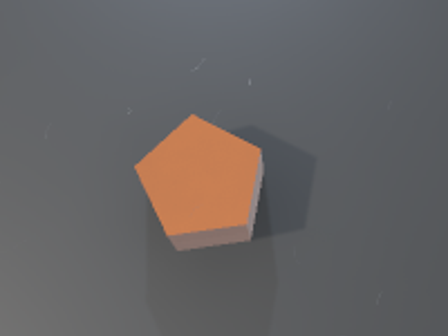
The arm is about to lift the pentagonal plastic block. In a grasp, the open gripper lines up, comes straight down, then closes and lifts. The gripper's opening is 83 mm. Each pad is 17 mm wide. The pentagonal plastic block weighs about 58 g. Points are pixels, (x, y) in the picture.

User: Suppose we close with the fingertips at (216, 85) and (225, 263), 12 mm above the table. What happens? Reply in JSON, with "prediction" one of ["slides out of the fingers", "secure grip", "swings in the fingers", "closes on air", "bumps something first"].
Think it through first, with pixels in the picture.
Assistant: Way in: clear.
The fingers overlap it by 22 mm from their tips.
Width at the pads: 51 mm
Once gripped, the pads press on it about 20° from head-on.
Weight: about 58 g
Center of mass: (204, 187), 7 mm horizontally from the middle of where it's gripped
The pads can hold that.
Answer: {"prediction": "secure grip"}
